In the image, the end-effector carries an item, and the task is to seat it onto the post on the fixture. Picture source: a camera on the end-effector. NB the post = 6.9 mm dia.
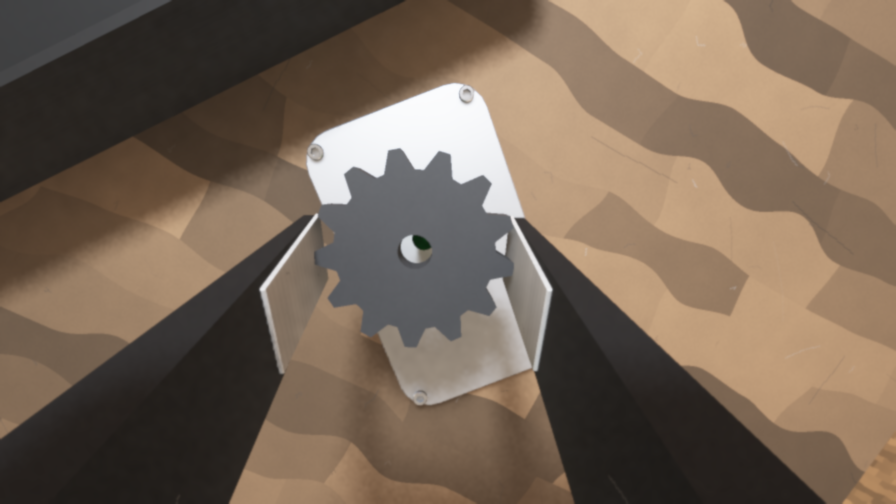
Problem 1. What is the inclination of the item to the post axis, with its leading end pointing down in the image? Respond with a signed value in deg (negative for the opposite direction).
-2
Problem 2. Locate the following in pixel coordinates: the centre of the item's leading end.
(417, 247)
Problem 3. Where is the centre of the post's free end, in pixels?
(423, 238)
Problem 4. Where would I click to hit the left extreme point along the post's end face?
(412, 238)
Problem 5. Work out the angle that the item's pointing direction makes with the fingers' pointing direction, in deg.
17
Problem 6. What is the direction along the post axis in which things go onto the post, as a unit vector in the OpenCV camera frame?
[-0.05, -0.15, 0.99]
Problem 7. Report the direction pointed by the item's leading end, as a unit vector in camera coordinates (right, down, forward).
[-0.02, -0.18, 0.98]
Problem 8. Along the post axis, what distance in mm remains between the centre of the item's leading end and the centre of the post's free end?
Hard to tell when looking along the axis: roughly 12 to 24 mm. A look from the side would settle it.
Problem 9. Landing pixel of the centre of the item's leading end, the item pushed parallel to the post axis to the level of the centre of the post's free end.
(419, 238)
